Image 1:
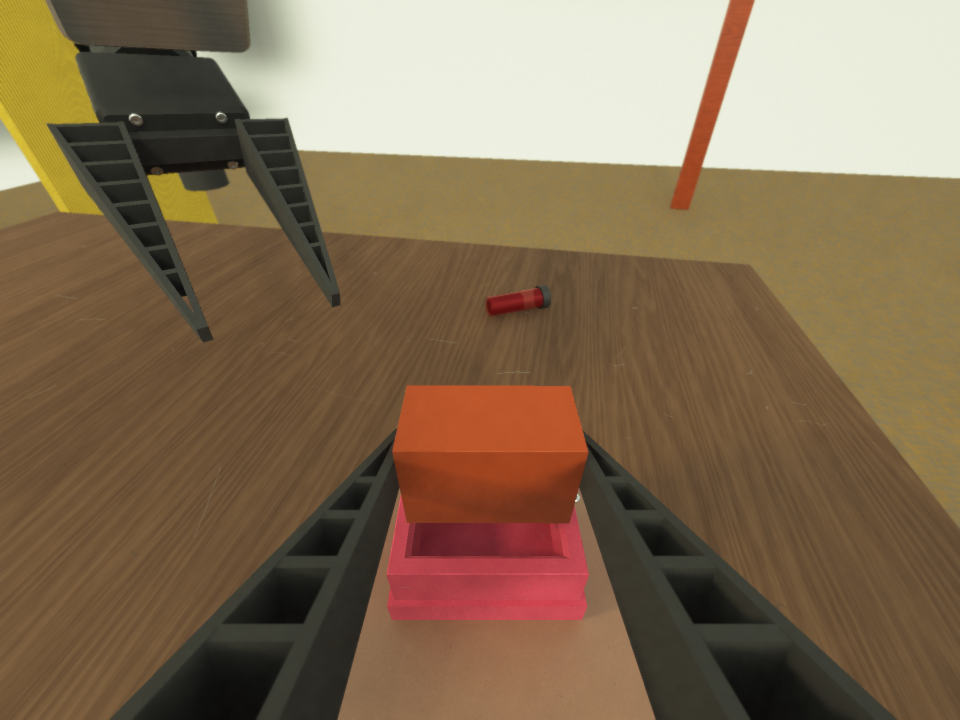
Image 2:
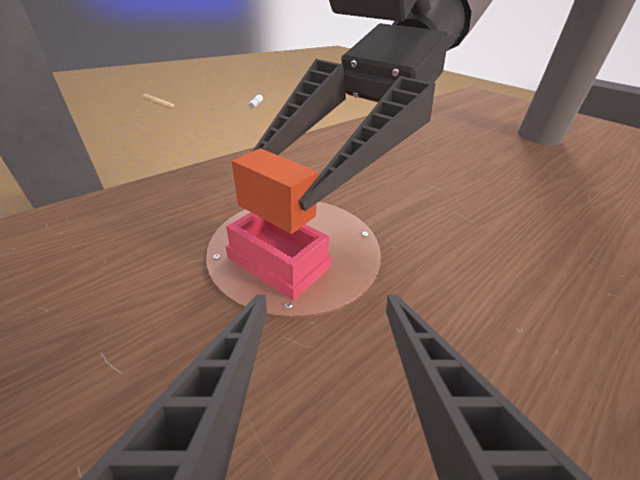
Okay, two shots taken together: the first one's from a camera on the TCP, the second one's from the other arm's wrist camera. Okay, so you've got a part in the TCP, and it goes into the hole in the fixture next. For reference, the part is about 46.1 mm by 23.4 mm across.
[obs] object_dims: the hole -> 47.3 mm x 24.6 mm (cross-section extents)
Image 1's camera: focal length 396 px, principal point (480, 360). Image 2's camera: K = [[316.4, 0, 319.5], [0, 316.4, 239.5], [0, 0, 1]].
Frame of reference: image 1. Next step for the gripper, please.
It's lined up and straight, so slide it straight in.
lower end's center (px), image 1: (487, 487)
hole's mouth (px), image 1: (486, 516)
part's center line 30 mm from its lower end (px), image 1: (489, 419)
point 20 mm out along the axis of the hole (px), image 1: (487, 479)
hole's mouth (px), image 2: (277, 230)
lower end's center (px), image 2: (276, 211)
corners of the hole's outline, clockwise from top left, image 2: (239, 225), (265, 210), (316, 236), (291, 255)
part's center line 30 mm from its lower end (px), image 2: (274, 168)
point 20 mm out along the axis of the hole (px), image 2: (276, 206)
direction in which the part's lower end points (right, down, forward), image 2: [-0.04, 0.77, 0.64]
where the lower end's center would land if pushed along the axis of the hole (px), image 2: (277, 230)
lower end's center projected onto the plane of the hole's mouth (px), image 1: (487, 516)
